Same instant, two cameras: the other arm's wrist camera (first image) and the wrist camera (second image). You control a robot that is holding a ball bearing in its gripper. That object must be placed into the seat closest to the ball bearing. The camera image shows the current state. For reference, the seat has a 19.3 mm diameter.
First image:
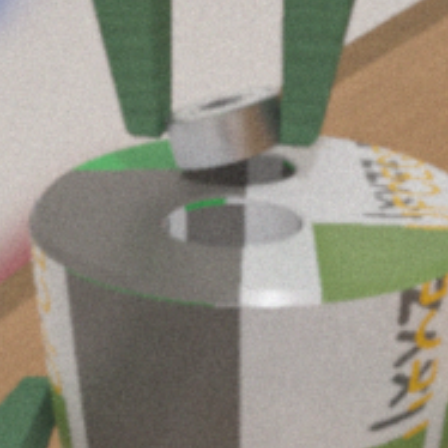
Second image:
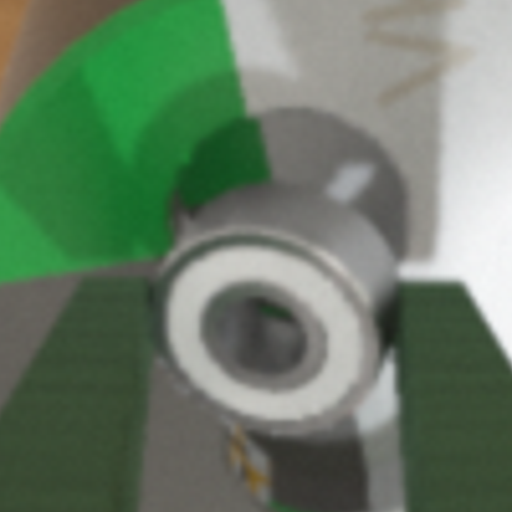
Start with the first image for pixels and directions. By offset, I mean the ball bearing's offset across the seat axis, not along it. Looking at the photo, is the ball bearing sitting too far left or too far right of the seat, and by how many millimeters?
Too far left, 0.8 mm
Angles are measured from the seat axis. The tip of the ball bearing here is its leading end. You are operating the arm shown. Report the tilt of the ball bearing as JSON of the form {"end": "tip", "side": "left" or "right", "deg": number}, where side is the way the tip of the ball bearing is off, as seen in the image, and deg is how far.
{"end": "tip", "side": "right", "deg": 15}
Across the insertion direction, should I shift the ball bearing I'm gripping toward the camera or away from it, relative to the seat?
I should shift it away from the camera.
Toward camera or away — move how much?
3.6 mm away from the camera.
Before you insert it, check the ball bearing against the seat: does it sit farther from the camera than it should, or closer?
Closer
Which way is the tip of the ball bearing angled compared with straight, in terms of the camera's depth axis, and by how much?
Toward the camera, 4°
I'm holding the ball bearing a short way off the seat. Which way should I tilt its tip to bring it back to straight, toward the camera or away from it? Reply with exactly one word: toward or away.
away
